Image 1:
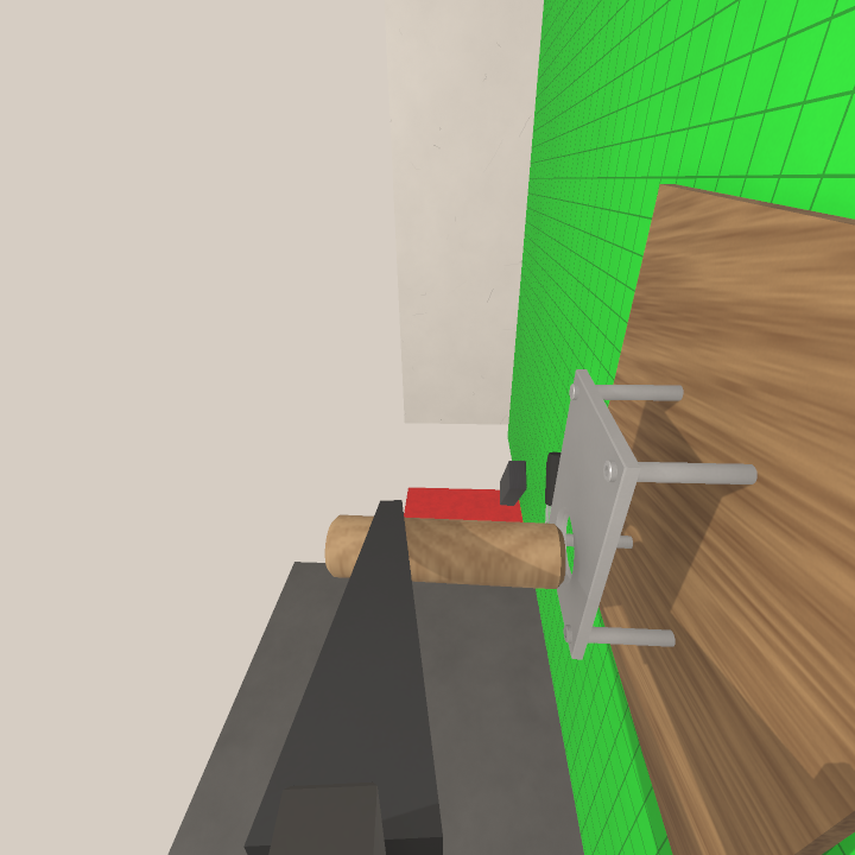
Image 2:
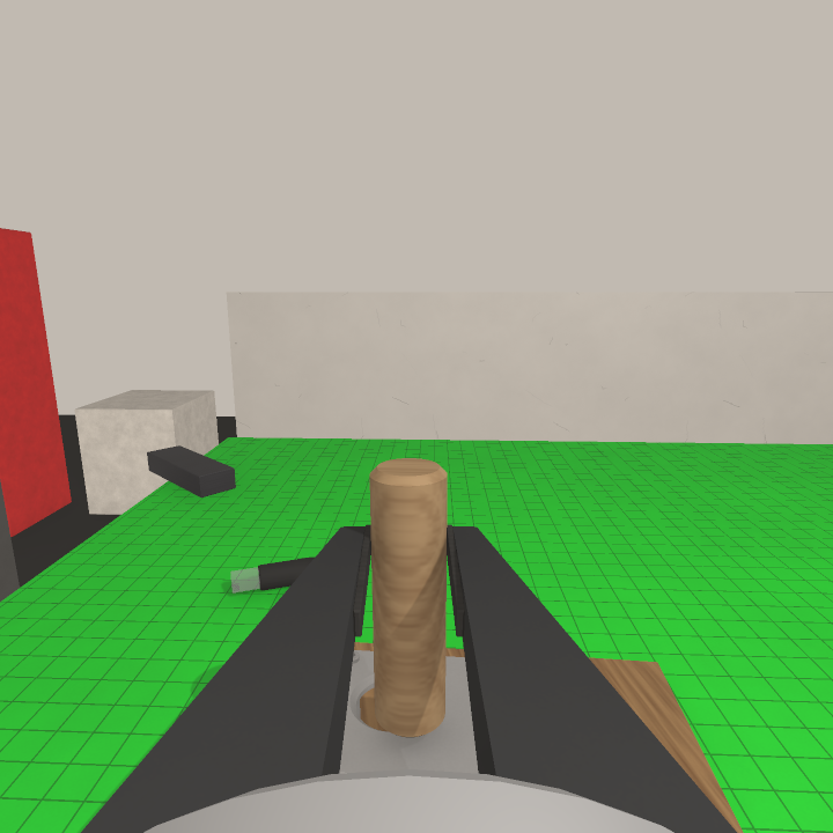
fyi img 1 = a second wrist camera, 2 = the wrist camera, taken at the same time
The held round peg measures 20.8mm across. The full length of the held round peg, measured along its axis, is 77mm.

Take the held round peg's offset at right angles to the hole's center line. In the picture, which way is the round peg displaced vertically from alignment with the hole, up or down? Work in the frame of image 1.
Down
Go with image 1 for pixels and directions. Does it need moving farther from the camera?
Yes.
